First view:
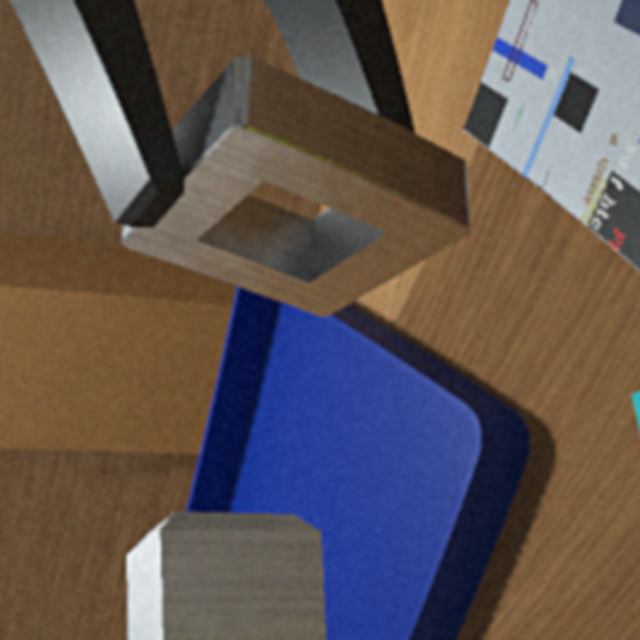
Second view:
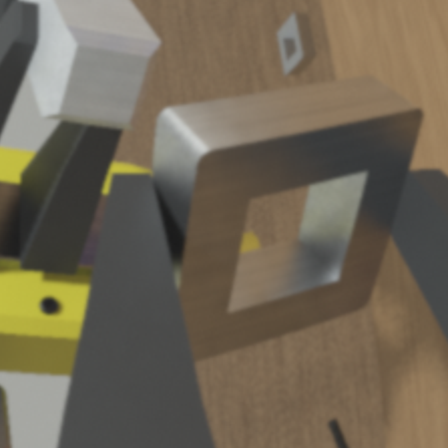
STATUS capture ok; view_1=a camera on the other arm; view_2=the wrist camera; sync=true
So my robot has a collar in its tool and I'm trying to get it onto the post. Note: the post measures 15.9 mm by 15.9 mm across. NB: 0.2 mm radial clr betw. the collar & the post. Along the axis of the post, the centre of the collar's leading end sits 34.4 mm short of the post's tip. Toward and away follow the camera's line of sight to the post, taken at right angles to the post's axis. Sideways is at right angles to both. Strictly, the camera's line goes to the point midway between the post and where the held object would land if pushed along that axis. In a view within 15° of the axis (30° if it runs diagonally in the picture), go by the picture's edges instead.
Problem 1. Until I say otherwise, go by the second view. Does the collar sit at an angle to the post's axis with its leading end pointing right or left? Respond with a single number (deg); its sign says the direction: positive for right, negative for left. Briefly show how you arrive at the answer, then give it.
Leading end at (256, 199)
10 mm back along its center line: (300, 246)
If it were straight, that would be at (287, 246)
The difference has a component of 11.9 px right
At about 8.7 px/mm, that's 11.9 / 8.7 = 1.4 mm
Its back end leans asin(1.4 / 10) = 8° that way, so its leading end points left
Final answer: -8
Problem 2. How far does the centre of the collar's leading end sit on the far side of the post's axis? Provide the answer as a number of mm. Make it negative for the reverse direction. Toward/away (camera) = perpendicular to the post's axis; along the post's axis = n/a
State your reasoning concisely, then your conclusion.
The second view: leading end at (256, 199), post at (104, 85)
The first view: leading end at (289, 236), post at (217, 524)
Let g be the gap along the axis, d the offset away from the second view's camera, and s the offset to the right in the second view
s ≈ 10.3 mm
In the second view it looks 21.2 mm out along the axis: 0.47 g + 0.88 d - 0.08 s = 21.2
In the first view it looks 32.9 mm out along the axis: 0.98 g + 0.09 d - 0.15 s = 32.9
Solving: g = 34.5 mm, d = 6.6 mm
Final answer: +6.6
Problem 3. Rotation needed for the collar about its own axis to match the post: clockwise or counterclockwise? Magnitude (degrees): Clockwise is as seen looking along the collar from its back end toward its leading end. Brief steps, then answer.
Across its leading end, its midline runs from (144, 224) to (352, 176)
Matched to the post, that would run from (150, 199) to (345, 198)
So it's rolled about 13° counterclockwise
Final answer: clockwise, 13°
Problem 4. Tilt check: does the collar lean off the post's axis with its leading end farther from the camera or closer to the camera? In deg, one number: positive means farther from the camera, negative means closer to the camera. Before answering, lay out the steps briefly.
If it were straight, the collar would be seen about 41° from end-on
It's seen about 49° from end-on
Its back end leans 49 - 41 = 8° farther from the camera, so its leading end points closer to the camera
Final answer: -8
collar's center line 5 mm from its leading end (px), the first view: (290, 200)
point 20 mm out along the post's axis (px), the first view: (205, 338)
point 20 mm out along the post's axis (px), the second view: (134, 147)
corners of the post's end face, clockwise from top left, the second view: (77, 44), (149, 57), (129, 124), (58, 113)
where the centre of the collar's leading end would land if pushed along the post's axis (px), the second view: (178, 83)
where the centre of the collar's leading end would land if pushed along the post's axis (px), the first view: (318, 529)
